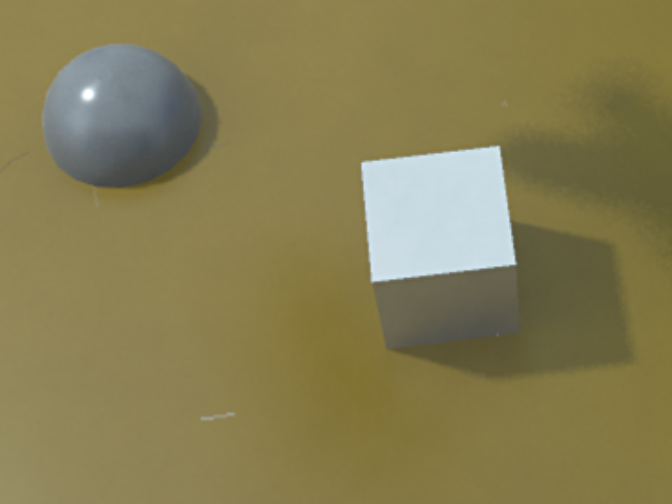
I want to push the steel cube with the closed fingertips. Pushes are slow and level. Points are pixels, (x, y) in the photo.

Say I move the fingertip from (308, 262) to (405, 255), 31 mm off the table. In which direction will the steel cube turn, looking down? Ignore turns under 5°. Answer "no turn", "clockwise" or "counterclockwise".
counterclockwise
